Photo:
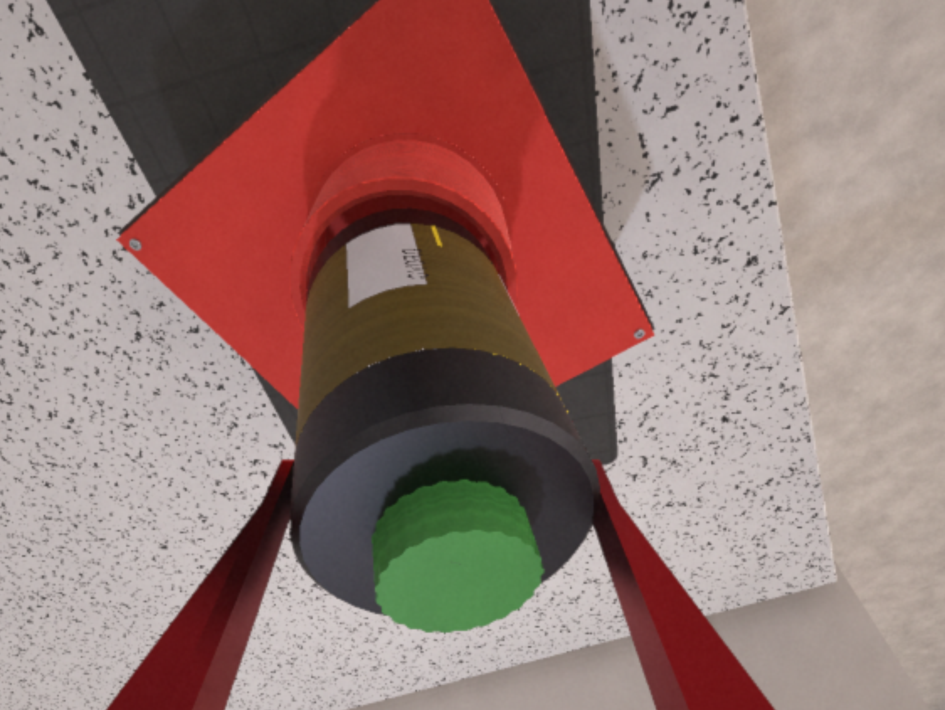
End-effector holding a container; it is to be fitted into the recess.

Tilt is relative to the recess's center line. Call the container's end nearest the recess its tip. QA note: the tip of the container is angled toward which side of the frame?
Left

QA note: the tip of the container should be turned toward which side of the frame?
Right

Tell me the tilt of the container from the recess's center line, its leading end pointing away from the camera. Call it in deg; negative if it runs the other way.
1

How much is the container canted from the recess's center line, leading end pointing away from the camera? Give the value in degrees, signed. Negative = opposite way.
1

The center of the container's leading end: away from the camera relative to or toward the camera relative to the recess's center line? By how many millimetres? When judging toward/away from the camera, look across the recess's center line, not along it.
0.2 mm toward
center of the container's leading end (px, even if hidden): [404, 303]
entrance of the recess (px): [404, 297]
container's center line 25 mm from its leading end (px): [412, 342]
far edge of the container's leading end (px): [397, 377]
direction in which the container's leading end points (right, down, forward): [-0.14, -0.65, 0.75]
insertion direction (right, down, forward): [0.00, -0.66, 0.75]
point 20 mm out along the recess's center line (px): [401, 327]
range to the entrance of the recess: 19.9 cm
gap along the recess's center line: 4.3 mm
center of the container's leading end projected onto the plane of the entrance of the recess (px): [404, 297]
